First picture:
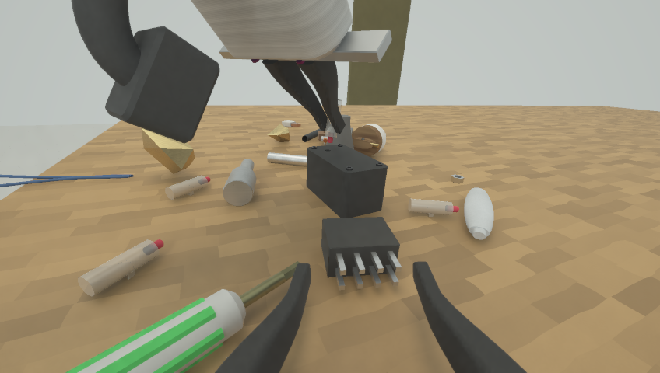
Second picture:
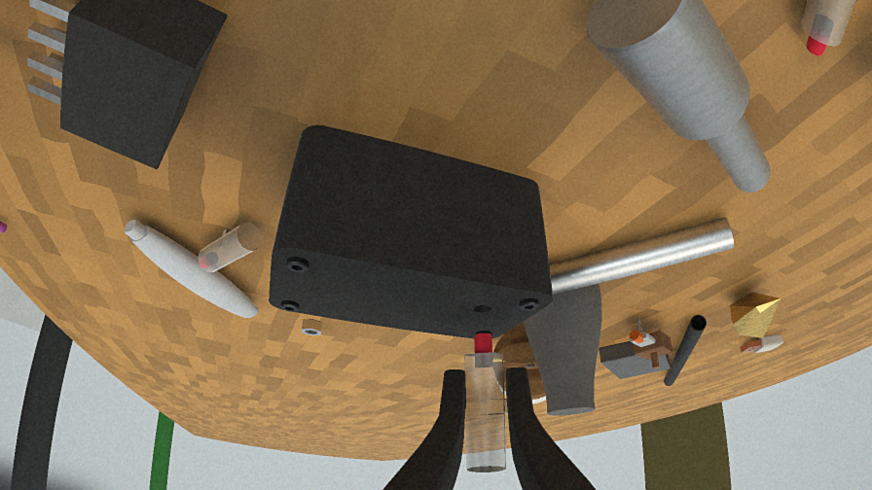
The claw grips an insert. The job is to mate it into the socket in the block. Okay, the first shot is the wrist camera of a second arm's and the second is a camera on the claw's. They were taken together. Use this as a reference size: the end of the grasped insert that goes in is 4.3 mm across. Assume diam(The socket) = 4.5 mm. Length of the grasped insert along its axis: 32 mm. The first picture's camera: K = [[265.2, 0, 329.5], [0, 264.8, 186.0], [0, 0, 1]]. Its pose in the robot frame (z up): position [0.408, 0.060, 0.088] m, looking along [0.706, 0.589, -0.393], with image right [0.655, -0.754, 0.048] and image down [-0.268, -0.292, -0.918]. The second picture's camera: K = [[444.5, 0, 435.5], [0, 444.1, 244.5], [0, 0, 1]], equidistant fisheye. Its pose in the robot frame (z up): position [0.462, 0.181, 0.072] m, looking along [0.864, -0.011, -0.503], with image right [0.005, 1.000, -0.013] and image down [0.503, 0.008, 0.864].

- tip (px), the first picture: (329, 142)
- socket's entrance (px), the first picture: (327, 150)
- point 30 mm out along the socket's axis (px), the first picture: (329, 110)
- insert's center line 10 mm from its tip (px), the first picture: (331, 129)
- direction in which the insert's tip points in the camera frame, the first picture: [-0.15, 0.96, 0.24]
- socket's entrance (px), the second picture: (482, 308)
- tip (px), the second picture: (482, 334)
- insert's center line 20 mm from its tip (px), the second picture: (485, 417)
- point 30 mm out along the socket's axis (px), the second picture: (485, 434)
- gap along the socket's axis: 5.6 mm
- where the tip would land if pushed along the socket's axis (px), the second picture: (482, 312)
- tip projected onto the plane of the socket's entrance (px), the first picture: (329, 149)
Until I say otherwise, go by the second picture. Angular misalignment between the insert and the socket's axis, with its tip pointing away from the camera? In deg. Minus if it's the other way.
-11
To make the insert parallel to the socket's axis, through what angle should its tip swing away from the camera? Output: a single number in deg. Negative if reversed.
+11
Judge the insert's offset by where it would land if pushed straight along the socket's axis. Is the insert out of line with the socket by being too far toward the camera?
No
